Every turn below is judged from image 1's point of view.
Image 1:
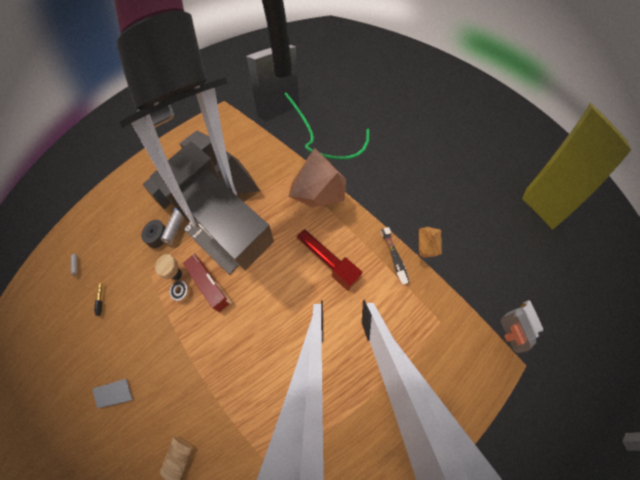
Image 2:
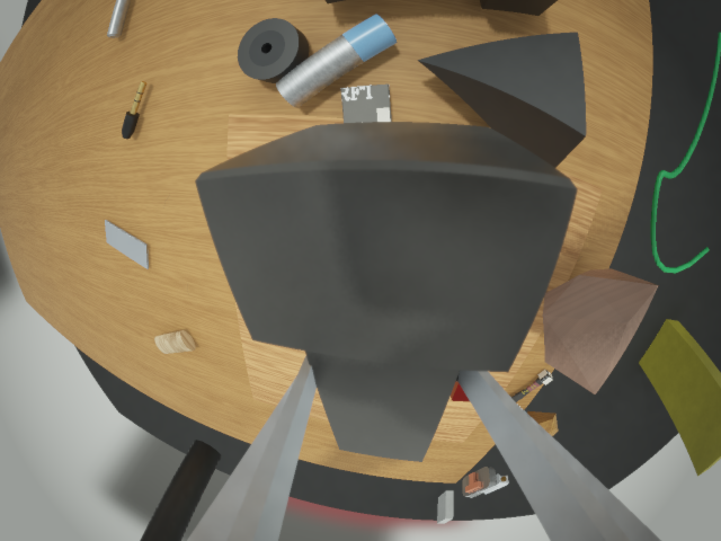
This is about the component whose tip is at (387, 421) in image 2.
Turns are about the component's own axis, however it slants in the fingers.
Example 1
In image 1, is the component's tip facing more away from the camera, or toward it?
toward
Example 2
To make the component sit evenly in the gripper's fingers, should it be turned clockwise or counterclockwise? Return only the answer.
clockwise
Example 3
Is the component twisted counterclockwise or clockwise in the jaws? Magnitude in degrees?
counterclockwise, 13 degrees
